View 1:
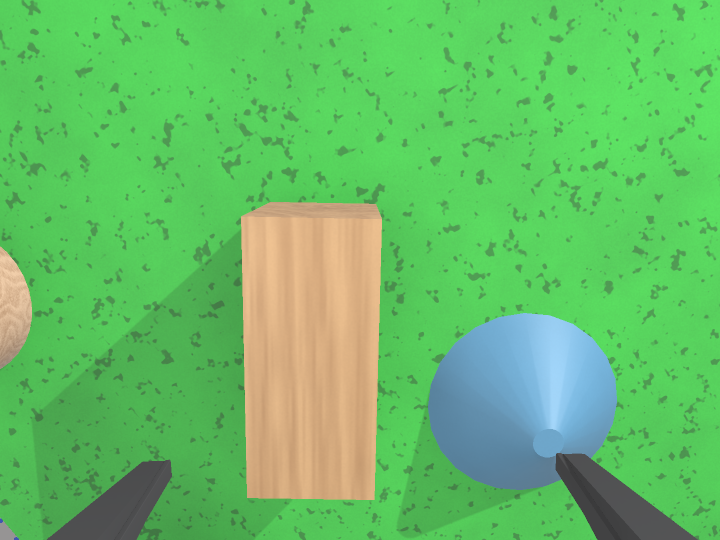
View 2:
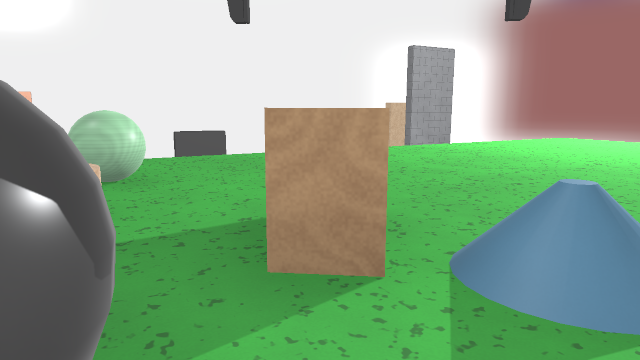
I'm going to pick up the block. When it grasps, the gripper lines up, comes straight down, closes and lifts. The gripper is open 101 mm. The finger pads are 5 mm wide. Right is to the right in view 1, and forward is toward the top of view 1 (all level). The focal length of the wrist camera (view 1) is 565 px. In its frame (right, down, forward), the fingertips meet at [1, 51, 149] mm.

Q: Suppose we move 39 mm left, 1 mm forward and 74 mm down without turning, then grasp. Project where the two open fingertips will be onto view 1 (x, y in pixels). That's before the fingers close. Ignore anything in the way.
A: [133, 365] and [391, 360]

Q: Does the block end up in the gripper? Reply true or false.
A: true

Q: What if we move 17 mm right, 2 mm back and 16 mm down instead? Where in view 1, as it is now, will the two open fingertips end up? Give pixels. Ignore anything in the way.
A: [248, 445] and [593, 439]

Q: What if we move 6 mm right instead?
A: [195, 467] and [579, 460]

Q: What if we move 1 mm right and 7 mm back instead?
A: [178, 490] and [559, 483]

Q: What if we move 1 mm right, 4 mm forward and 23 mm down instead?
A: [199, 413] and [533, 407]

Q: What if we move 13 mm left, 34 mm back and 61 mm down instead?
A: [195, 462] and [461, 457]

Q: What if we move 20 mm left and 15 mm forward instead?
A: [89, 415] and [480, 408]
